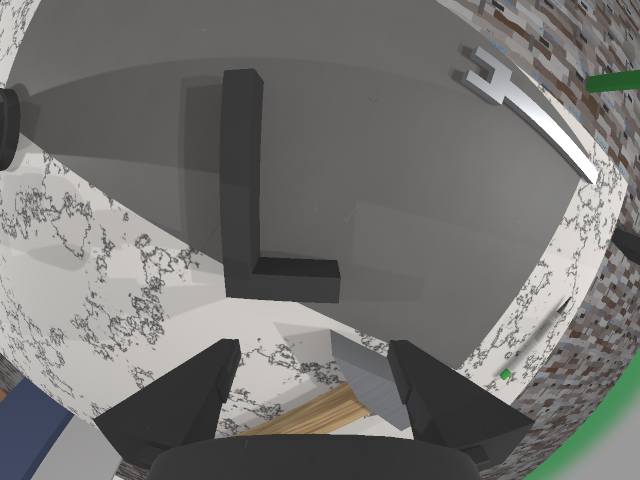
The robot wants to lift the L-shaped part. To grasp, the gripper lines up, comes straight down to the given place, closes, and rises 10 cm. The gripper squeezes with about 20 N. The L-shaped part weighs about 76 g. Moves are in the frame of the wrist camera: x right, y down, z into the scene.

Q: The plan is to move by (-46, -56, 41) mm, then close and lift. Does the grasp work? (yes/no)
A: yes

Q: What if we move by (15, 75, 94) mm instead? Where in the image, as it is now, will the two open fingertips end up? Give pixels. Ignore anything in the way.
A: (296, 388) and (372, 387)

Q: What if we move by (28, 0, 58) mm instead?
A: (311, 313) and (409, 311)

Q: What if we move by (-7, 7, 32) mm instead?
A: (244, 337) and (359, 339)

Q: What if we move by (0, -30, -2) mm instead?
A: (235, 278) and (392, 280)

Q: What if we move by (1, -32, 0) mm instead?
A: (240, 273) and (394, 274)

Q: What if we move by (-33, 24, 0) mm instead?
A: (179, 384) and (309, 397)

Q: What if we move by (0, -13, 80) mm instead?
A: (271, 286) and (361, 287)

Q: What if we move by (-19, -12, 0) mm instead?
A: (197, 317) and (343, 323)
